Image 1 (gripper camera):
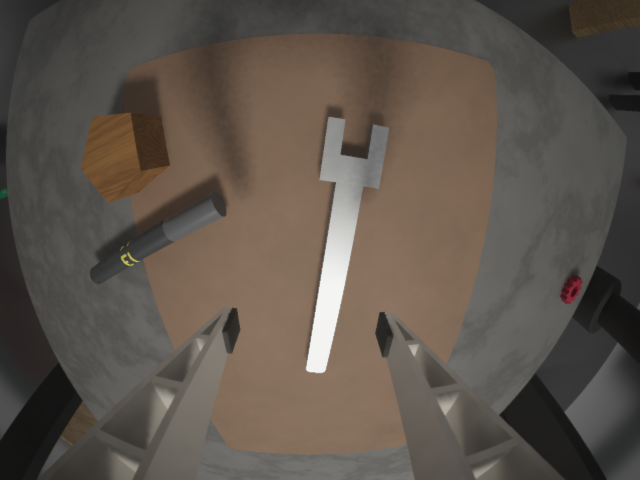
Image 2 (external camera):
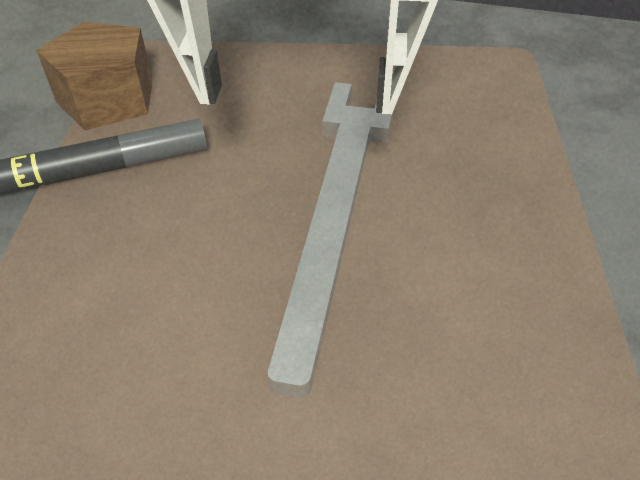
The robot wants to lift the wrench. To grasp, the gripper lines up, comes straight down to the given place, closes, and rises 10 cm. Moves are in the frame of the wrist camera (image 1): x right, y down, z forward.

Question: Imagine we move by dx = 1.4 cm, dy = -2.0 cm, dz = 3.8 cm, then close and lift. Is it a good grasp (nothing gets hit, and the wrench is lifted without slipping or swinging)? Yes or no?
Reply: No

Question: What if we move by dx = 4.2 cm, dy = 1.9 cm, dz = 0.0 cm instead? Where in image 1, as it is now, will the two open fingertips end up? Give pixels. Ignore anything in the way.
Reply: [333, 360] and [453, 351]

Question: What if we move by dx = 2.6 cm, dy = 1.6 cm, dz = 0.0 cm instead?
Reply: [296, 353] and [425, 349]

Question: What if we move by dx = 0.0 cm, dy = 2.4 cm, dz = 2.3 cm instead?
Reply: [254, 346] and [366, 349]
